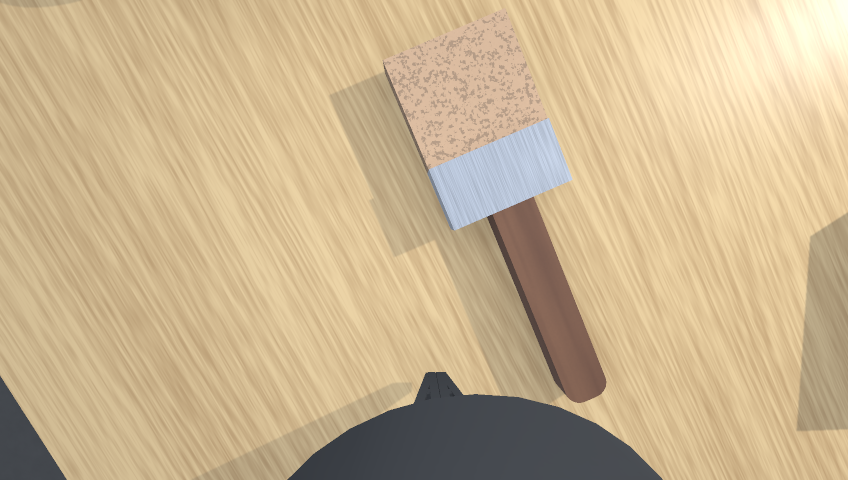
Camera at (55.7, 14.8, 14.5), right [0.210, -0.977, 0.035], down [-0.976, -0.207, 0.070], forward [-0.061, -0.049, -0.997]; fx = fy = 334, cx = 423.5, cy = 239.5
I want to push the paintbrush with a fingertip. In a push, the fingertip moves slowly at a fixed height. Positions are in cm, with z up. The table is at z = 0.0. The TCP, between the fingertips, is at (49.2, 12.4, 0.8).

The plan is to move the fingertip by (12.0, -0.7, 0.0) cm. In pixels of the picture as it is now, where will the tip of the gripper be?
(515, 98)

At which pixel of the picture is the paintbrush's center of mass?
(502, 189)

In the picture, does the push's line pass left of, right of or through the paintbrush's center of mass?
Left of it

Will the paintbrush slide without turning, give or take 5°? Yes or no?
No

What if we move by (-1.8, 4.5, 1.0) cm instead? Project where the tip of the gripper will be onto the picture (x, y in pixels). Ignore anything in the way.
(315, 410)
